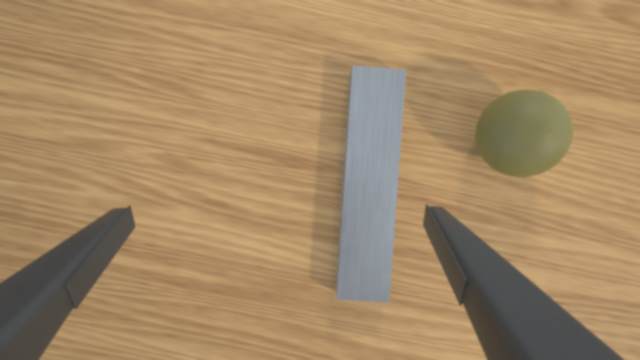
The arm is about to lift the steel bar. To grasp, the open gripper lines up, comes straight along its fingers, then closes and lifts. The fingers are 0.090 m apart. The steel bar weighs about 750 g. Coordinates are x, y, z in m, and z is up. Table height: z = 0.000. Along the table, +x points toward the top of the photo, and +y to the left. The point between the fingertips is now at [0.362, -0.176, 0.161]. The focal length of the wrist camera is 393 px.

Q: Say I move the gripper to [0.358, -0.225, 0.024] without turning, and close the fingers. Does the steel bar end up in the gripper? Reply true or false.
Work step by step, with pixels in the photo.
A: Open fingertips: [302, 196] and [438, 195]
Their height above the table: 0.024 m
Way in: clear.
Between the pads: nothing. They close 0.007 m short of it.
Answer: false

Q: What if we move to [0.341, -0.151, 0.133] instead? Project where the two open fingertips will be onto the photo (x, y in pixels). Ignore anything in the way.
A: [100, 261] and [337, 259]

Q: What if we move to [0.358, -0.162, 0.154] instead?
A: [102, 224] and [376, 222]

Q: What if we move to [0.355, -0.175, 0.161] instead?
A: [128, 236] and [418, 234]

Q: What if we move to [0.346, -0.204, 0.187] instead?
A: [202, 291] and [563, 288]

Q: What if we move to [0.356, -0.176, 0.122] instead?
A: [177, 218] and [396, 217]

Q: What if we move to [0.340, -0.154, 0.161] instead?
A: [61, 284] and [352, 282]

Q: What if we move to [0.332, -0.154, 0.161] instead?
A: [61, 312] and [352, 309]

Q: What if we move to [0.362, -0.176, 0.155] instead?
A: [143, 213] and [418, 212]
